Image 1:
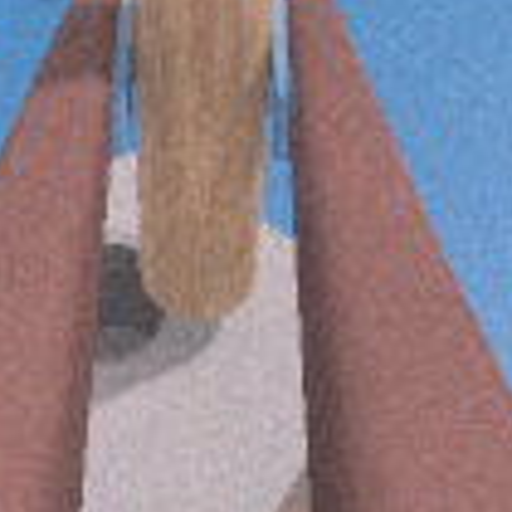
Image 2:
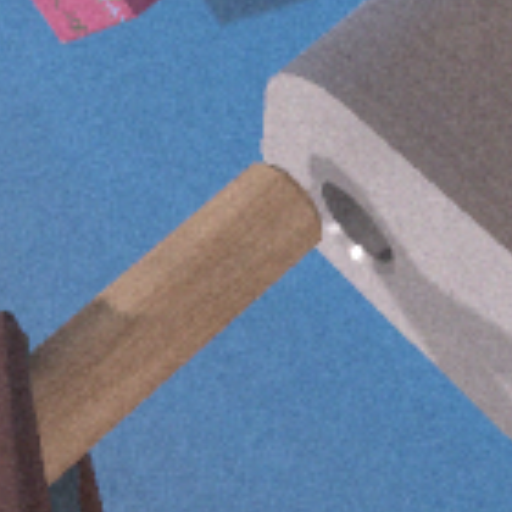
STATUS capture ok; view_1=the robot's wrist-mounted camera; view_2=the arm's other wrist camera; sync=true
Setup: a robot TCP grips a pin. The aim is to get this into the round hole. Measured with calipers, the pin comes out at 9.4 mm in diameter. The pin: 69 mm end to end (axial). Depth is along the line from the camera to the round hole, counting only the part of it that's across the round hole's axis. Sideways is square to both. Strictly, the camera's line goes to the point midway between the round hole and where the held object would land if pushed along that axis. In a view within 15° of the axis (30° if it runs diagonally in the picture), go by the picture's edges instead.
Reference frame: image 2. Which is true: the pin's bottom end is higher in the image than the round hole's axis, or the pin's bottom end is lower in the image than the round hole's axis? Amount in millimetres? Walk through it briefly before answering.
Leading end at (293, 195), round hole at (351, 226)
Gap along the axis ≈ 4.2 mm
Pushed straight in, it lands at (324, 169)
Its miss has a component of 61.2 px toward the top of the picture
Scale that way ≈ 10.86 px/mm
Offset = 61.2 / 10.86 = 5.6 mm
Final answer: 5.6 mm higher
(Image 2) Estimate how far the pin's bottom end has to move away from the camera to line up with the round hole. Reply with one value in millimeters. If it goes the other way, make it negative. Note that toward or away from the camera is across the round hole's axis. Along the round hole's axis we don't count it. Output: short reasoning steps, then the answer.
Image 2: leading end at (293, 195), round hole at (351, 226)
Image 1: leading end at (198, 270), round hole at (108, 295)
Let g be the gap along the axis, d the offset away from image 2's camera, and s the offset downward in image 2
s ≈ -5.6 mm
In image 2 it looks 2.2 mm out along the axis: 0.93 g + 0.36 d + 0.01 s = 2.2
In image 1 it looks 1.2 mm out along the axis: 0.42 g + 0.74 d - 0.53 s = 1.2
Solving: g = 4.3 mm, d = -4.8 mm
Final answer: +4.8
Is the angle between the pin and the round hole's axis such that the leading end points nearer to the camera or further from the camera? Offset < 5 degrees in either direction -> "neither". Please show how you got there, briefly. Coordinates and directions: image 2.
Leading end at (293, 195)
30 mm back along its center line: (54, 405)
If it were straight, that would be at (53, 404)
The difference has a component of 0.0 px nearer to the camera
At about 1.69 px/mm, that's 0.0 / 1.69 = 0.0 mm
Its back end leans asin(0.0 / 30) = 0° that way
Final answer: neither
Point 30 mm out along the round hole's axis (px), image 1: (97, 105)
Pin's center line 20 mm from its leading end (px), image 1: (200, 145)
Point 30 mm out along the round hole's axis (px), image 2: (123, 432)
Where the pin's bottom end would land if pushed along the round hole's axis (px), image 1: (198, 294)
